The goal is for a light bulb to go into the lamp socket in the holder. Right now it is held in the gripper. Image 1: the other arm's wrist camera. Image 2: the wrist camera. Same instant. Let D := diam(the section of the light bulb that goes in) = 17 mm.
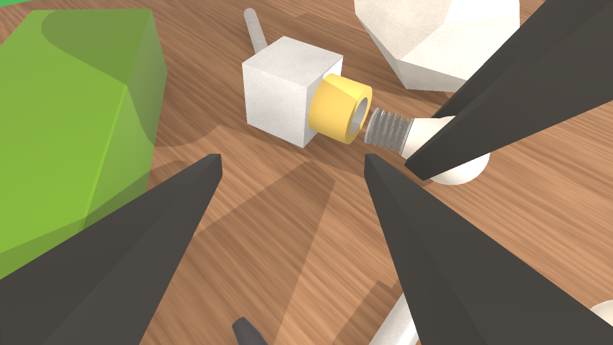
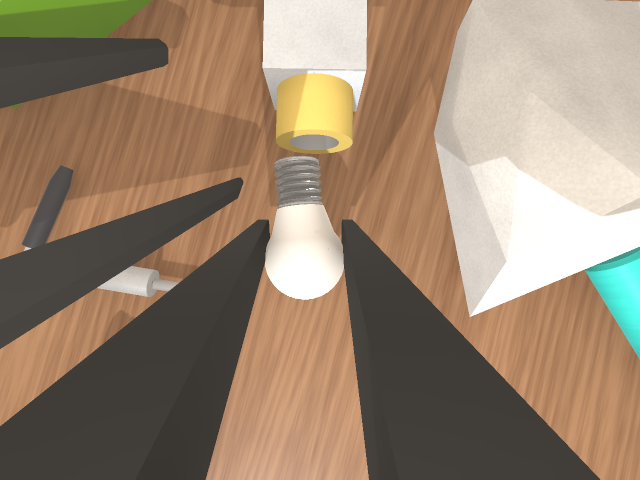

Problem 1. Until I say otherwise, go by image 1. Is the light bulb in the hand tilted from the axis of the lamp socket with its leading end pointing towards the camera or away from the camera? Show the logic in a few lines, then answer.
If it were straight, the light bulb would be seen about 78° from end-on
It's seen about 82° from end-on
Its tail end leans 82 - 78 = 4° away from the camera, so its leading end points towards the camera
Answer: Towards
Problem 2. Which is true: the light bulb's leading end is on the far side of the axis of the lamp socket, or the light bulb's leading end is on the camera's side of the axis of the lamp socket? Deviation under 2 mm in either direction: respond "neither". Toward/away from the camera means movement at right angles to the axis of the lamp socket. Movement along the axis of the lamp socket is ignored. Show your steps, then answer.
Image 1: leading end at [370, 125], lamp socket at [359, 116]
Image 2: leading end at [296, 162], lamp socket at [314, 142]
Let g be the gap along the axis, d the offset away from image 1's camera, and s the offset downward in image 1
s ≈ 1.9 mm
In image 1 it looks 6.1 mm out along the axis: 0.97 g + 0.25 d = 6.1
In image 2 it looks -6.3 mm across the axis (right is positive): 0.8 d - 0.6 s = -6.3
Solving: g = 8.0 mm, d = -6.4 mm
Answer: Camera's side
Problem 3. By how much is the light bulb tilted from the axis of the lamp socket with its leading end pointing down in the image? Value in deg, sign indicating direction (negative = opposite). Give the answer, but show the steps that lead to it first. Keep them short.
Leading end at [370, 125]
30 mm back along its center line: [438, 146]
If it were straight, that would be at [436, 151]
The difference has a component of 4.7 px up in the image
At about 2.45 px/mm, that's 4.7 / 2.45 = 1.9 mm
Its tail end leans asin(1.9 / 30) = 4° that way, so its leading end points down in the image
Answer: 4
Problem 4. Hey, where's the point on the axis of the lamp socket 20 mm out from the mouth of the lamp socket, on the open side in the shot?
[399, 131]
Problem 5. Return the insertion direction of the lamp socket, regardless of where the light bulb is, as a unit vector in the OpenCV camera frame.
[-0.86, -0.40, 0.32]
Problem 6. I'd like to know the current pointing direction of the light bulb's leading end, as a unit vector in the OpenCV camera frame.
[-0.91, -0.34, 0.26]
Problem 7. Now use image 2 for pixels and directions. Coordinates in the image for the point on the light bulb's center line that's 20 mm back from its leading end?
[301, 216]
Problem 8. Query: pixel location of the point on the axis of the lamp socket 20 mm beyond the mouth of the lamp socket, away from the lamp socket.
[313, 196]
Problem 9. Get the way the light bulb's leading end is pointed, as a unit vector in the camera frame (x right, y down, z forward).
[-0.09, -0.99, 0.06]
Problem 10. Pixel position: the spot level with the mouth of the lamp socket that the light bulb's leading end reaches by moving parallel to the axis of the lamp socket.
[296, 140]
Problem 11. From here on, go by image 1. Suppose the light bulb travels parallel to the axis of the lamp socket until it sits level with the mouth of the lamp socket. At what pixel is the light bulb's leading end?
[354, 118]
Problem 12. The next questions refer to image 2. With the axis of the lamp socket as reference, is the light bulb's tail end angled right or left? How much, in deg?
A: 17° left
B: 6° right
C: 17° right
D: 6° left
B
